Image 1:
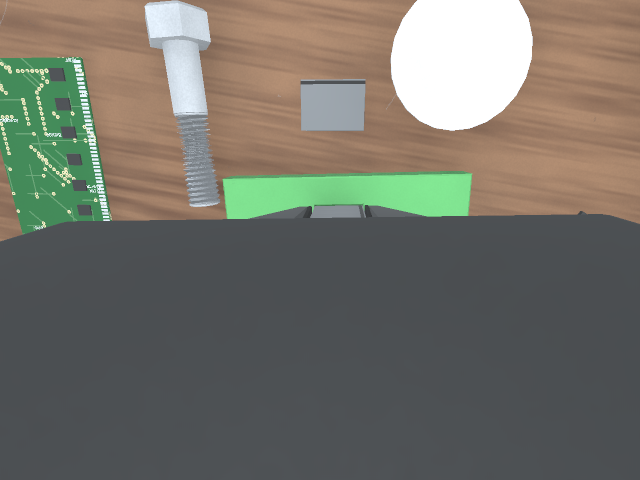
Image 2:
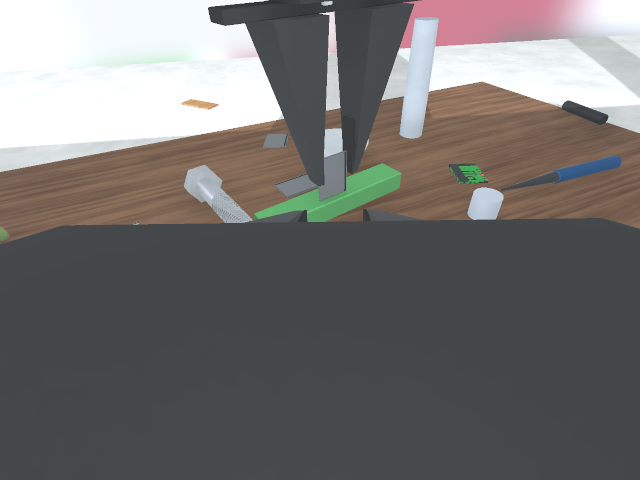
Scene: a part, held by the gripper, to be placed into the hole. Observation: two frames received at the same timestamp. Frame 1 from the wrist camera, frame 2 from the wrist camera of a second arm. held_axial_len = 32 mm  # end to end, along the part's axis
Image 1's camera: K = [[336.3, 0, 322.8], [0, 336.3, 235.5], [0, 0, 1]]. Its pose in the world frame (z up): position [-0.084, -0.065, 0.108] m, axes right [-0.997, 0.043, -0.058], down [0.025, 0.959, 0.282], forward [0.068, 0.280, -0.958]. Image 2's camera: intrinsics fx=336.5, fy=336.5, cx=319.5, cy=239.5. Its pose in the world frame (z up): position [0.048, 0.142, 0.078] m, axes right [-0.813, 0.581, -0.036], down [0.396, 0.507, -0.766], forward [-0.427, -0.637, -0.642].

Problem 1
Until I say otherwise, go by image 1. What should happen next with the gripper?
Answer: It's lined up and straight, so guide it straight in.
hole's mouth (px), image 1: (338, 207)
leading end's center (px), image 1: (338, 207)
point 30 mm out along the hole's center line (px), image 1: (337, 221)
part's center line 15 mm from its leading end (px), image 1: (338, 214)
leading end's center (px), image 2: (332, 194)
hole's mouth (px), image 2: (332, 195)
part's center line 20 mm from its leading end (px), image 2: (332, 171)
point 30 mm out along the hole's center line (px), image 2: (332, 158)
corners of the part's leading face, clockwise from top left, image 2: (319, 199), (344, 189), (346, 190), (320, 200)
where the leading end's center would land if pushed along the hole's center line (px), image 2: (332, 195)
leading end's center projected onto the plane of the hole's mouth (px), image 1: (338, 207)

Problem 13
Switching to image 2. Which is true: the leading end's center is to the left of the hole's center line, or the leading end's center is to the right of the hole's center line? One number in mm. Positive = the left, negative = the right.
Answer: -0.1
